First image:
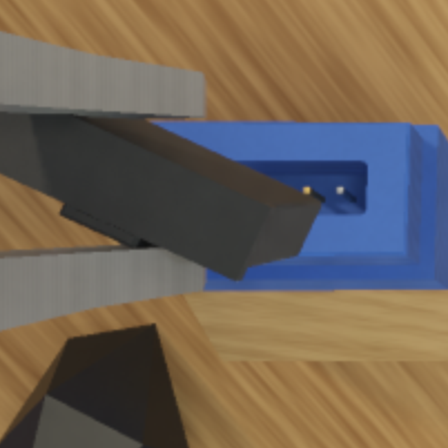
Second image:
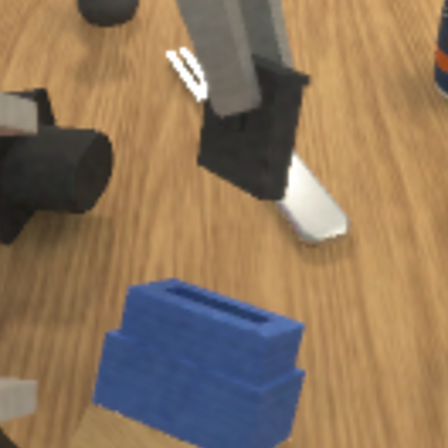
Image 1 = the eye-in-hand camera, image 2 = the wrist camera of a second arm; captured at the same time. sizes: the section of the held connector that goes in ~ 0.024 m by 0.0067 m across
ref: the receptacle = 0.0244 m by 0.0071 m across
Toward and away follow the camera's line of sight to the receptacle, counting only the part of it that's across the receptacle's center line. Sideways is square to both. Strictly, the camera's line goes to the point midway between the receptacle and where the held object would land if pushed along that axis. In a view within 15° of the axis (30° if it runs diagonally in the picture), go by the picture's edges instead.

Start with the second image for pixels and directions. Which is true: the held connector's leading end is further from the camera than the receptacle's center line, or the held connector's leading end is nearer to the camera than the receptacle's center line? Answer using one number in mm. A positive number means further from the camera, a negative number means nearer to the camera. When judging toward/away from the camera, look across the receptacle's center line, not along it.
-4.1
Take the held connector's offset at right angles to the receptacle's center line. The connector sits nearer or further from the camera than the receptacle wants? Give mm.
Nearer, 4.1 mm.
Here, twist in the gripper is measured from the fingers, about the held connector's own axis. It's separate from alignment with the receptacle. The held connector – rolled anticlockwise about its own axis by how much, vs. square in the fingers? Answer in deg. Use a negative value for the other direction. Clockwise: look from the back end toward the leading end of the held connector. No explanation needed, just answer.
-25
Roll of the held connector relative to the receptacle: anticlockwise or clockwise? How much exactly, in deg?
25° clockwise
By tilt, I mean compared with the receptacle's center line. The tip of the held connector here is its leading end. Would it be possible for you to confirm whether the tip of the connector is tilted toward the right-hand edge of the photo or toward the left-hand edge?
It is tilted toward the right-hand edge.
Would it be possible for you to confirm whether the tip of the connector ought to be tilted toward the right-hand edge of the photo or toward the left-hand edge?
It ought to be tilted toward the left-hand edge.
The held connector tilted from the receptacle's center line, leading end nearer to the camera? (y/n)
No
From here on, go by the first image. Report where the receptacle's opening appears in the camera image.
(271, 187)
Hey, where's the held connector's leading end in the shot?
(207, 182)
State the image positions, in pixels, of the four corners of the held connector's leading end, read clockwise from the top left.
(116, 105), (324, 202), (297, 258), (88, 163)
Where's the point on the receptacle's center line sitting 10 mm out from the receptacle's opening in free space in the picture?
(248, 173)
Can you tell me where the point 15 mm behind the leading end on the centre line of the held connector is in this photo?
(158, 182)
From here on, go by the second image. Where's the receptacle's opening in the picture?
(218, 304)
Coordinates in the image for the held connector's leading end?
(239, 181)
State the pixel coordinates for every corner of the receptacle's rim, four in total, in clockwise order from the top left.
(162, 289), (180, 286), (274, 319), (259, 324)
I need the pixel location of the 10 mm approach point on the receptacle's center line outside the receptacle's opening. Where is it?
(227, 260)
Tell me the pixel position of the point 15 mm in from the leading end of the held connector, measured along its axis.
(250, 109)
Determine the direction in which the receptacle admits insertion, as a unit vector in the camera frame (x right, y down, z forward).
[-0.24, 0.95, 0.19]
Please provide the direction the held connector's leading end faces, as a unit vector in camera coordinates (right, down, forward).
[-0.19, 0.92, 0.35]
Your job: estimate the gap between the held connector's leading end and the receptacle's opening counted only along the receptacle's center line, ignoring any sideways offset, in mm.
27.8
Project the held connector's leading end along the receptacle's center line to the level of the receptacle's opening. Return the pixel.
(211, 308)
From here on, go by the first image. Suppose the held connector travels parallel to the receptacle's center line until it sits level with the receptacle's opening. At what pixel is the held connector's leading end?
(277, 219)
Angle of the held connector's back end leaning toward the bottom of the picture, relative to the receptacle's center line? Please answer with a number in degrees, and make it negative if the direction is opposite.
+8
